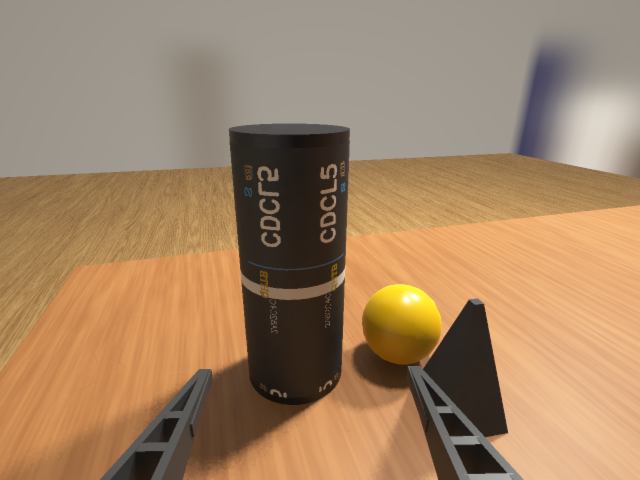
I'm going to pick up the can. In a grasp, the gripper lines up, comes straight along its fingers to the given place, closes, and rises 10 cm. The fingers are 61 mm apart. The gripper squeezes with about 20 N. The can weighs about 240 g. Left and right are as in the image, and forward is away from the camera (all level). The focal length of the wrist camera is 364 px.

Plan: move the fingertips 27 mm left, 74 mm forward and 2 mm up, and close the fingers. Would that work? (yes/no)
no
